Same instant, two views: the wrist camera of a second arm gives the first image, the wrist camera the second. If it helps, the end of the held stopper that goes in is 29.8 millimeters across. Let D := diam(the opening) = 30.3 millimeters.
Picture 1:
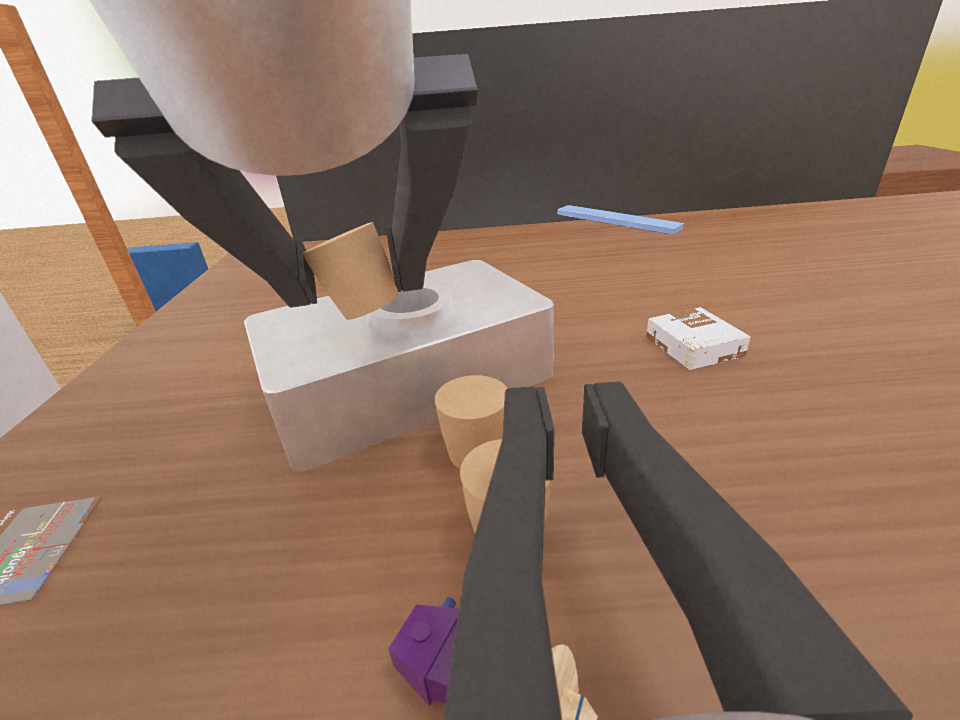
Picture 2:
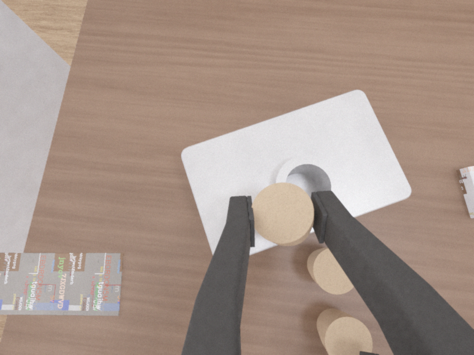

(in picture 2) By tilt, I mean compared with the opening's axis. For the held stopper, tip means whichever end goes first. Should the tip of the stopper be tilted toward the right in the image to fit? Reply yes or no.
no
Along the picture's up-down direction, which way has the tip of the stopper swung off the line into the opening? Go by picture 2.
Downward
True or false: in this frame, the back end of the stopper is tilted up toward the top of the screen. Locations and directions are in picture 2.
True
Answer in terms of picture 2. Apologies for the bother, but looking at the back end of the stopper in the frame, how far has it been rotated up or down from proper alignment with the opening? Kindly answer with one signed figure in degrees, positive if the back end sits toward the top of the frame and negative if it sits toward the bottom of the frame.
+11°
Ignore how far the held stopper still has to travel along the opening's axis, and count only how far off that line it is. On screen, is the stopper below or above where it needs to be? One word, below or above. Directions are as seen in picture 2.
below
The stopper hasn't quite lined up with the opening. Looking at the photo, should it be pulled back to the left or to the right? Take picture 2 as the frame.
It should be pulled back to the right.
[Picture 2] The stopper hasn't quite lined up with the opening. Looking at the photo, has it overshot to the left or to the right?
It has overshot to the left.
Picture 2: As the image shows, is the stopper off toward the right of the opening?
No
